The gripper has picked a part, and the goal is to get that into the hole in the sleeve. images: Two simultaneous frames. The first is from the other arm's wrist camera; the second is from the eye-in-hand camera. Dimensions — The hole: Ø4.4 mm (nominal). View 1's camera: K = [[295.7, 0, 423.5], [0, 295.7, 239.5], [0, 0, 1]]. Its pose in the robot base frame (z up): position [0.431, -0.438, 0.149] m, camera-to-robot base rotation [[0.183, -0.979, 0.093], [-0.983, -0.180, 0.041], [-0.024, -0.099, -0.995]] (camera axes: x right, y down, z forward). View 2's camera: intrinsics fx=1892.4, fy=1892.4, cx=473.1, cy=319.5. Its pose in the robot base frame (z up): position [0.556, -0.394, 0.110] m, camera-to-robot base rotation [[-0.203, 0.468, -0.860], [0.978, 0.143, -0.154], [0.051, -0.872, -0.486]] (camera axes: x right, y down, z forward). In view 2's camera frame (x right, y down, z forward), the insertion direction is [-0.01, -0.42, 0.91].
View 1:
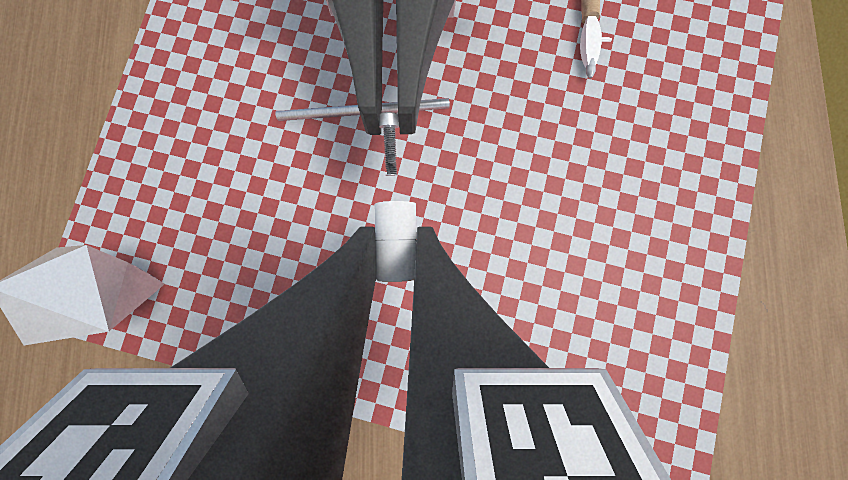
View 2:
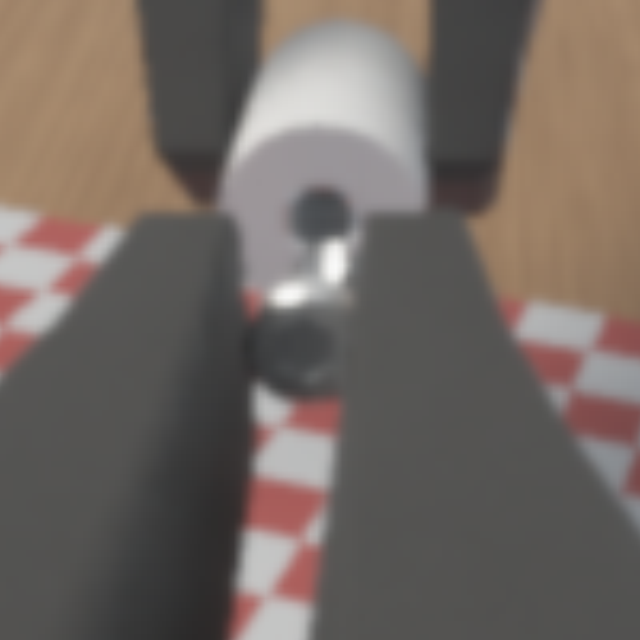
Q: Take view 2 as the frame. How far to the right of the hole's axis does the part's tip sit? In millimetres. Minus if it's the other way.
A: 1.0
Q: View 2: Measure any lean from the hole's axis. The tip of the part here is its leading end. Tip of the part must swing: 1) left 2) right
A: 1
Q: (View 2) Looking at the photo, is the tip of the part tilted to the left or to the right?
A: To the right.
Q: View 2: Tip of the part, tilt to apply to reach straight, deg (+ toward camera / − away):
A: 11°
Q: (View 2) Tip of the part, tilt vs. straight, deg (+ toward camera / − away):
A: -11°
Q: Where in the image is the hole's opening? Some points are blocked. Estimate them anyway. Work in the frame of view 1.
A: (395, 204)
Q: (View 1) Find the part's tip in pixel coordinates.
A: (391, 175)
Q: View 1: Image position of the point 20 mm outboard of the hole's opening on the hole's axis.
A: (394, 142)
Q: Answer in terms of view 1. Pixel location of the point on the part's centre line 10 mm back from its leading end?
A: (389, 143)
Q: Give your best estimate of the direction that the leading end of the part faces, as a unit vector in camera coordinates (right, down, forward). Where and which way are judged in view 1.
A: [0.02, 0.98, 0.17]
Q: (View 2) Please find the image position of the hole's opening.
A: (321, 220)
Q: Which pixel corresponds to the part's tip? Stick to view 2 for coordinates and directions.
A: (328, 273)
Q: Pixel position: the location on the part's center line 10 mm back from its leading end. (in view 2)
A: (316, 311)
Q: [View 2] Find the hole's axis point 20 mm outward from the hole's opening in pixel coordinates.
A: (296, 354)
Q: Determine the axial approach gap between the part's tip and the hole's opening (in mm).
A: 9.2
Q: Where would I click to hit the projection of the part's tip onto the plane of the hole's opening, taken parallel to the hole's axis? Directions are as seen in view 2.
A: (337, 216)
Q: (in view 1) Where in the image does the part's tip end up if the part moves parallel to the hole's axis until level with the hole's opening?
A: (391, 204)
